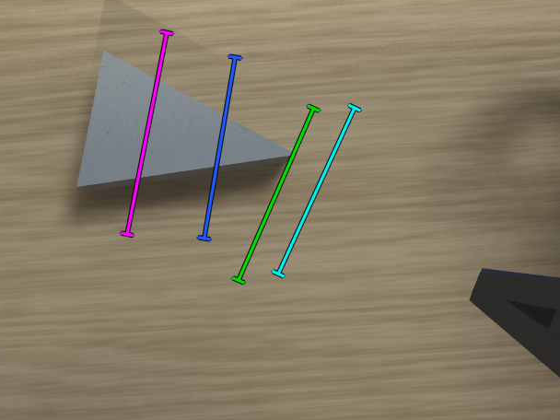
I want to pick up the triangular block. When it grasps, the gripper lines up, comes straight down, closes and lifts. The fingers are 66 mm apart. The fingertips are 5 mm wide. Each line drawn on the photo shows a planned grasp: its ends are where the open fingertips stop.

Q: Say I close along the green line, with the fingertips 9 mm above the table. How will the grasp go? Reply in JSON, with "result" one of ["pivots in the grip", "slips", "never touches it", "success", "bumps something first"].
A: {"result": "success"}
